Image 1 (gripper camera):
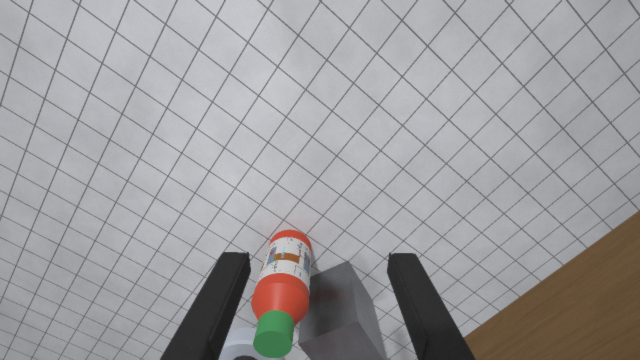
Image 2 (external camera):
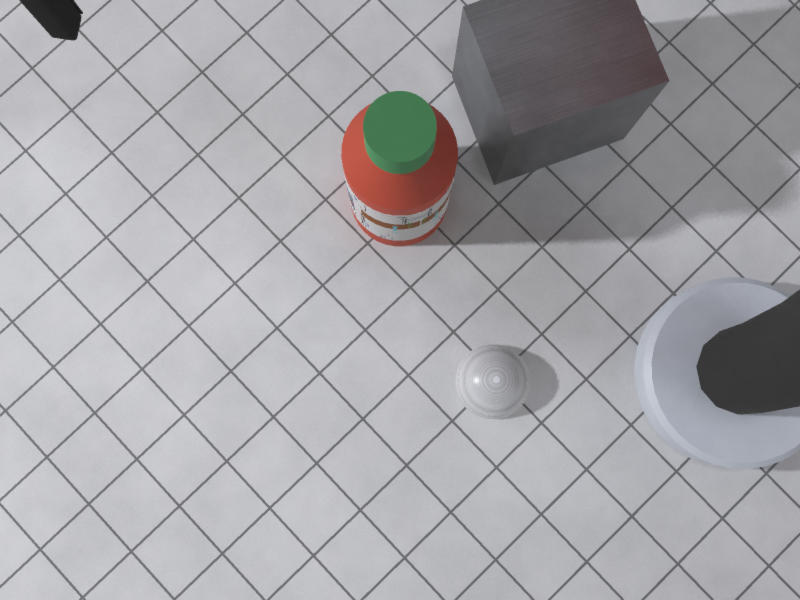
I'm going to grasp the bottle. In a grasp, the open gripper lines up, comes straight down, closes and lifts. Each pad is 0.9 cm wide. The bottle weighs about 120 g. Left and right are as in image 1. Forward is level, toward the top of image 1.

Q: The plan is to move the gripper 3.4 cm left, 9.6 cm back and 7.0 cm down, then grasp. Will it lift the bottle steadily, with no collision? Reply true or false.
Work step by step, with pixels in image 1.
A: Open fingertips: [241, 302] and [308, 303]
Their height above the table: 9.2 cm
Way in: clear.
The fingers overlap it by 2.2 cm from their tips.
They meet a corner or a slope.
That's too steep for friction to hold.
Answer: false

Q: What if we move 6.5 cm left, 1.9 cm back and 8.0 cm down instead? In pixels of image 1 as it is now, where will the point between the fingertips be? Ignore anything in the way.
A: [227, 209]

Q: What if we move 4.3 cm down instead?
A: [319, 208]
